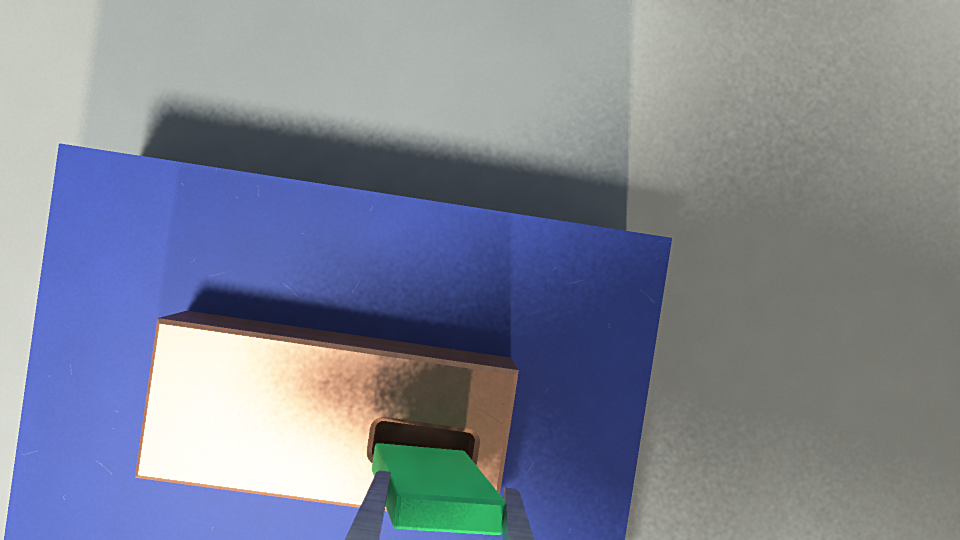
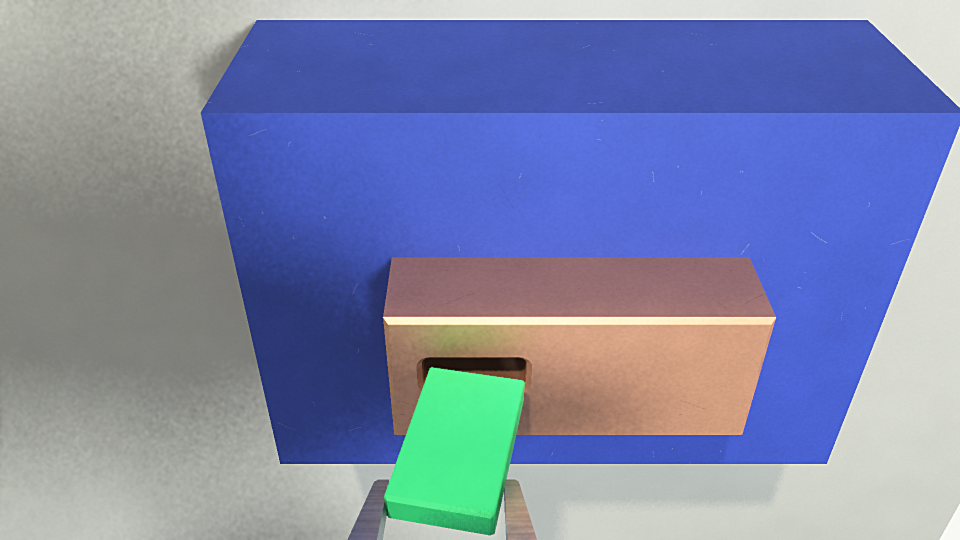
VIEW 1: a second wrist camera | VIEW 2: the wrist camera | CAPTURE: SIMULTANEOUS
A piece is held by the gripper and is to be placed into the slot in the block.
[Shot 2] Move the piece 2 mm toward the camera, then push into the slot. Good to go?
Not yet. That move goes the wrong way. Swing the piece's rear end 11° right, pivoting on its leading end. Shift the piece 2 mm away from the camera. Then slide it straight in.
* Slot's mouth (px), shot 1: [423, 447]
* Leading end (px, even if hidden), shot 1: [418, 460]
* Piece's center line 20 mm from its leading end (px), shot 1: [436, 490]
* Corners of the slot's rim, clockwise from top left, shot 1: [376, 420], [476, 434], [470, 473], [370, 459]
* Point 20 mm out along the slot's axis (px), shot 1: [421, 472]
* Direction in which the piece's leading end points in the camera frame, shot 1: [-0.24, -0.06, 0.97]
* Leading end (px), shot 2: [477, 382]
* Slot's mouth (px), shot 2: [474, 375]
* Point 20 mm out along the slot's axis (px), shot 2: [473, 448]
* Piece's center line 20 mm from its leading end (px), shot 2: [456, 456]
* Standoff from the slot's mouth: 4 mm
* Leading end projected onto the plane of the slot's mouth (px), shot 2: [477, 368]
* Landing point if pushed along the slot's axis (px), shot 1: [419, 455]

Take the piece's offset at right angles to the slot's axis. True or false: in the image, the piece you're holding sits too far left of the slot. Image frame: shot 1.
True

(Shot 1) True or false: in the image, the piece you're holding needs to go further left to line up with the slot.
False
